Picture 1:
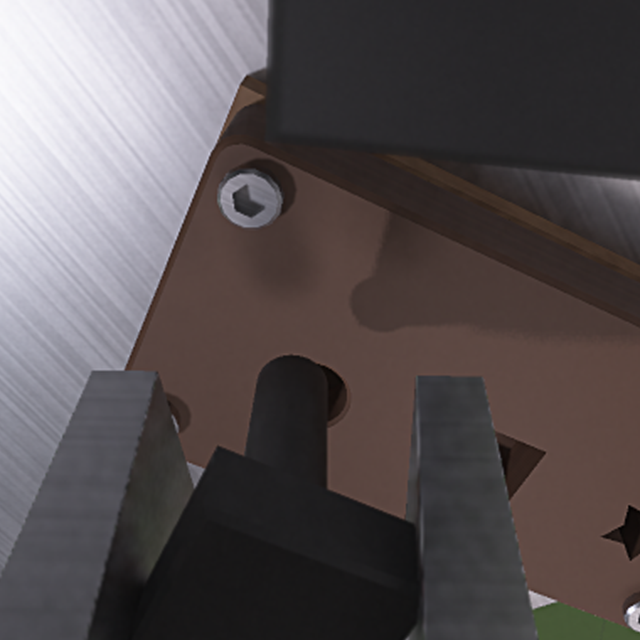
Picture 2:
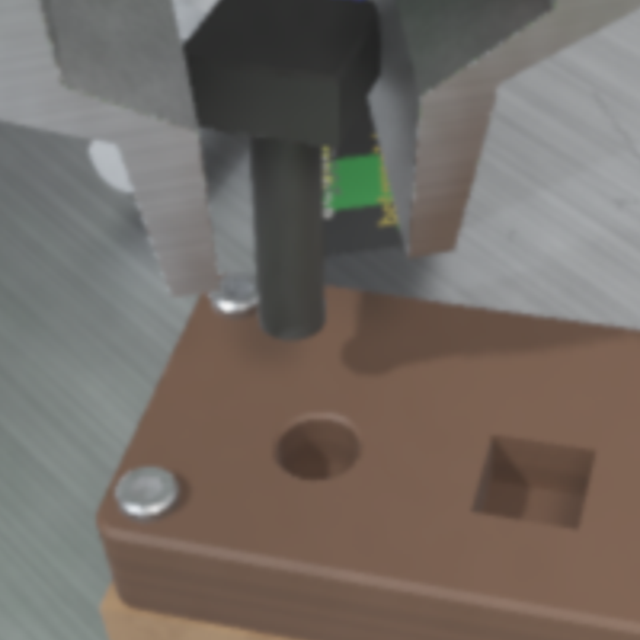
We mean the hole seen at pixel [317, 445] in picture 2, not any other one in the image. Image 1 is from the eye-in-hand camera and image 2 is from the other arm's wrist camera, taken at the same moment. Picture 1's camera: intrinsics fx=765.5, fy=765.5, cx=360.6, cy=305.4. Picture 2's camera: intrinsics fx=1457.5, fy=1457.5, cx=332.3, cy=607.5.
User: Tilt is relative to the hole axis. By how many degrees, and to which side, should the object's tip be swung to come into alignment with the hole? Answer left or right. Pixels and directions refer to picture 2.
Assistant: 3.3 degrees, right

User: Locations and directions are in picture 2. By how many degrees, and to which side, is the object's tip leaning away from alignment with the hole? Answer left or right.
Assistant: 3.3 degrees, left

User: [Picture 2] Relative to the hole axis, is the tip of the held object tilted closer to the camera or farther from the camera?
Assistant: Closer

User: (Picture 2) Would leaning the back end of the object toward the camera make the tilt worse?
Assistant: No

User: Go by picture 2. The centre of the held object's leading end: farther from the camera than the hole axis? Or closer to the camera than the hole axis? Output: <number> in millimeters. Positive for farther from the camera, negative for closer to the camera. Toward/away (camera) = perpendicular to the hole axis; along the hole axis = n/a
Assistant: 8.9

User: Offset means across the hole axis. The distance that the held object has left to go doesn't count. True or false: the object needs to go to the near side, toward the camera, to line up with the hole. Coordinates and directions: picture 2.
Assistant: True
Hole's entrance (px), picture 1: (308, 397)
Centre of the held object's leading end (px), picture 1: (292, 386)
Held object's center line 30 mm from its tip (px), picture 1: (273, 609)
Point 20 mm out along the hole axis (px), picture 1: (290, 516)
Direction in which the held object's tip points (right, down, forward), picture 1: [-0.04, -0.40, 0.91]
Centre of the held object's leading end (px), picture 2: (292, 320)
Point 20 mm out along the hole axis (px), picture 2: (304, 308)
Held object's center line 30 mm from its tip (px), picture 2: (282, 57)
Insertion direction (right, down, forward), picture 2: [0.06, 0.60, 0.80]
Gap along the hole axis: 10.7 mm
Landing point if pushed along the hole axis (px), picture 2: (299, 390)
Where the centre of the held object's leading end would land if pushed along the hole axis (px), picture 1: (301, 333)

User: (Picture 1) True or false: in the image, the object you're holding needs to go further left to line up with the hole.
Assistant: False
